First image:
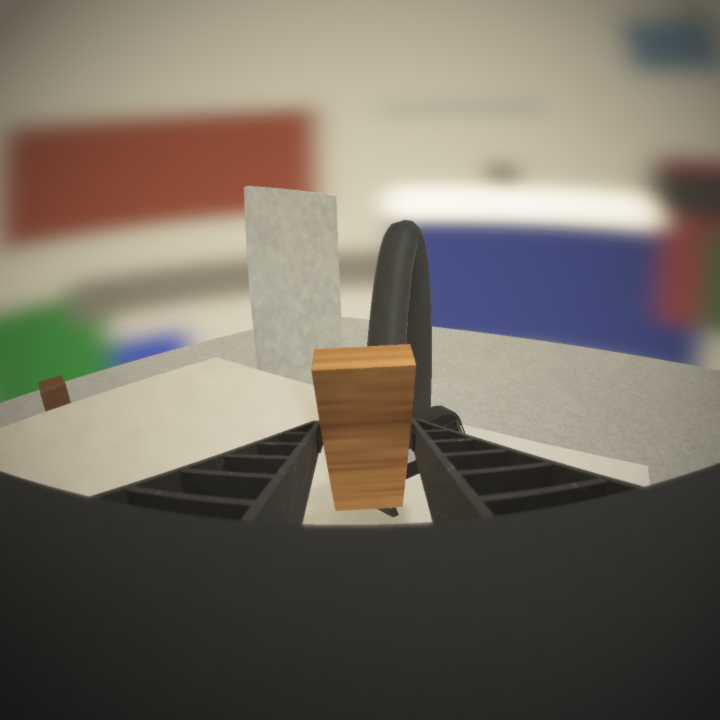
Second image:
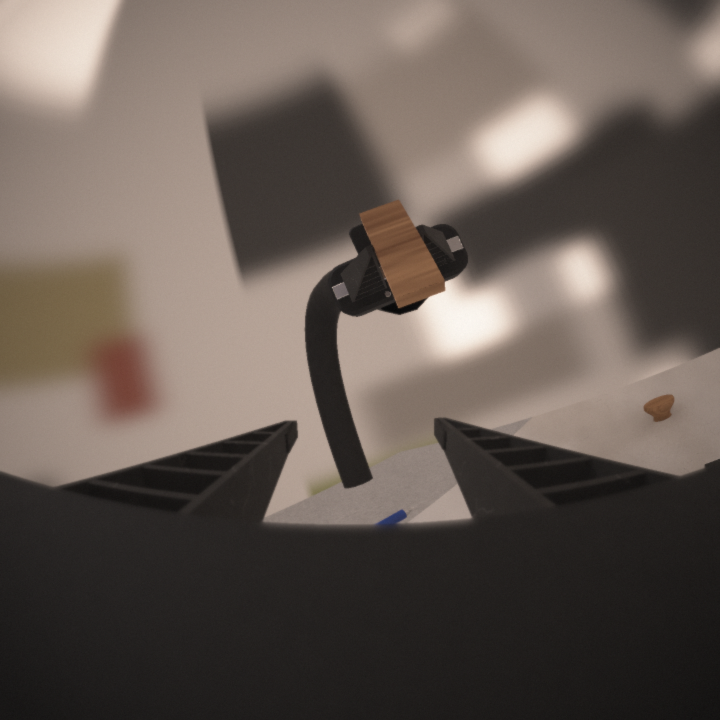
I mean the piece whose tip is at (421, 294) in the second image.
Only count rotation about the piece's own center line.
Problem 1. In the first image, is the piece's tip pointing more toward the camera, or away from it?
away
